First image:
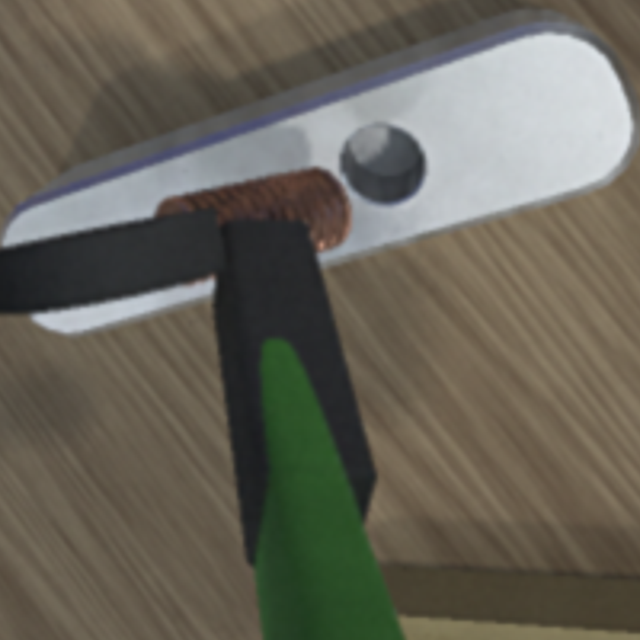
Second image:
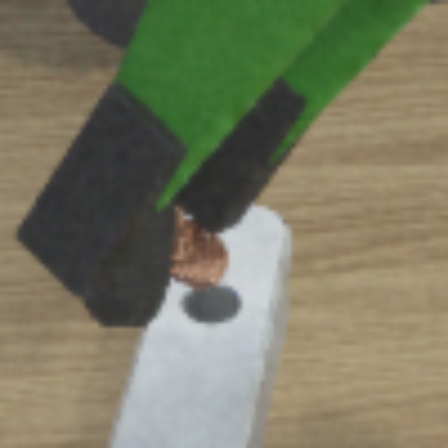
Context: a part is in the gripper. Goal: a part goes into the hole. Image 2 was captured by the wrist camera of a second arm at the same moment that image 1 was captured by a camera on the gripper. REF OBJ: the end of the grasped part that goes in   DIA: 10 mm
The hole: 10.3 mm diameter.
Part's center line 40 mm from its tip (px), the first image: x=12, y=279
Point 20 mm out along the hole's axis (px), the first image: x=374, y=208
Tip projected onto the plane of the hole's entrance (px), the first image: x=335, y=176
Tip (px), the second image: x=202, y=261
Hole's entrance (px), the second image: x=211, y=303
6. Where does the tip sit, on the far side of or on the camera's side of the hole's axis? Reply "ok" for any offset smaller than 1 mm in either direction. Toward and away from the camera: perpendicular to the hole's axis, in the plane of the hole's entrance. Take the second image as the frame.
Camera's side
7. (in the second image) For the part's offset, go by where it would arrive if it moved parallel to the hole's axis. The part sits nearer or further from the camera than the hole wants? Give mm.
Nearer, 5.9 mm.
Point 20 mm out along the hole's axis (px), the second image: x=211, y=213
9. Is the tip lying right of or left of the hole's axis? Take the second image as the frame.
Left
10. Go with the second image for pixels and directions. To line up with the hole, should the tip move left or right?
Right
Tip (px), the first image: x=325, y=207
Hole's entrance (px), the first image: x=382, y=165
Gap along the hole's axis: 0.0145 m
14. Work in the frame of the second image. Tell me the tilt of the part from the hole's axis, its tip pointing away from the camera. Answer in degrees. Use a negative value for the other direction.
+39
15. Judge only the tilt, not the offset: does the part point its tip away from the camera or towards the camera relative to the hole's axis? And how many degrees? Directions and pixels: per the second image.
Away, 39°
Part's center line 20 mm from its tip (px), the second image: x=158, y=237
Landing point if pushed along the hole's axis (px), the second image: x=203, y=325
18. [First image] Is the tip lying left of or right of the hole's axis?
Left
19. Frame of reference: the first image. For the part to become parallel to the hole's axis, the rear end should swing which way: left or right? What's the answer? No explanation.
Right
